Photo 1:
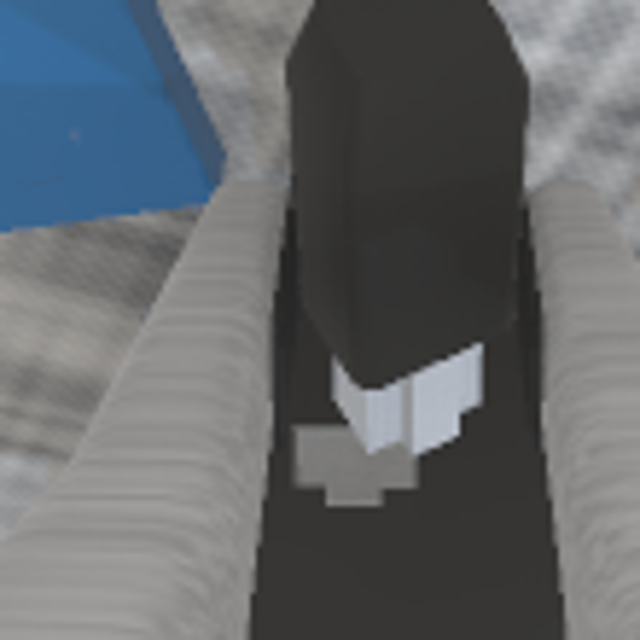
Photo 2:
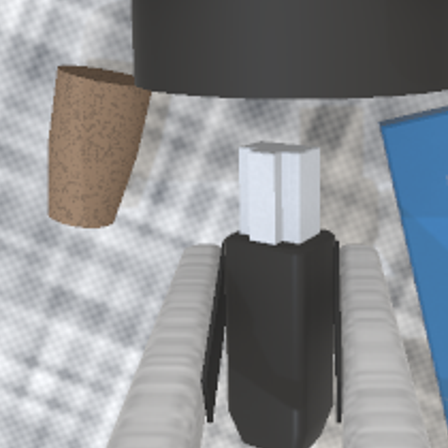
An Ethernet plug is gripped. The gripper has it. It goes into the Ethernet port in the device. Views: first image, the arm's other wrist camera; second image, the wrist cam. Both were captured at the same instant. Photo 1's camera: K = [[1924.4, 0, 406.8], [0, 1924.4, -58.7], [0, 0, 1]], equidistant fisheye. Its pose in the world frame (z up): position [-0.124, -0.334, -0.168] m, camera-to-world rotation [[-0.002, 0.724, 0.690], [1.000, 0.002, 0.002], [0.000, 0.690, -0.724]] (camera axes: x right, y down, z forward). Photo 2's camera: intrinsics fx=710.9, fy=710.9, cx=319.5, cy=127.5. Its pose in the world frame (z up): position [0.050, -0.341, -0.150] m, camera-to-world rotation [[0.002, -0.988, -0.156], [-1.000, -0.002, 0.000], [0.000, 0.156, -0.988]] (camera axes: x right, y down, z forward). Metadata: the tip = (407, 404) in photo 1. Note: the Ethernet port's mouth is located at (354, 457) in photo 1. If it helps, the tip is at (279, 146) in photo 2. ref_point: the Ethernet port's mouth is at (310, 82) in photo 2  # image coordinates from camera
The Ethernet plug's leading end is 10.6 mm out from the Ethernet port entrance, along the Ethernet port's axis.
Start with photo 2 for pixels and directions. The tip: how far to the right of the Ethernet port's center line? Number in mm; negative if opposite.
-5.2

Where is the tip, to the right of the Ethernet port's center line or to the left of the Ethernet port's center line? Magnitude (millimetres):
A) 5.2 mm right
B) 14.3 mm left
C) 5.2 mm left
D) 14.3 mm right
C

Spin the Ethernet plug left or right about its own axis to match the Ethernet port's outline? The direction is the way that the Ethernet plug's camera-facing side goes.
right

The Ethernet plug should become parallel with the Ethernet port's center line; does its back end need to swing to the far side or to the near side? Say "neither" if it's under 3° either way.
neither
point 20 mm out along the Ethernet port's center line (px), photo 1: (349, 343)
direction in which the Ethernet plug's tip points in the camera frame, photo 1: [0.00, 0.73, 0.69]
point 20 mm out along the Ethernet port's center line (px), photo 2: (310, 201)
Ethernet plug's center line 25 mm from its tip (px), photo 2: (280, 290)
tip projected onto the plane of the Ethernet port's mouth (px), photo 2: (278, 82)
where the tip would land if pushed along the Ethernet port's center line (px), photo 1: (406, 461)
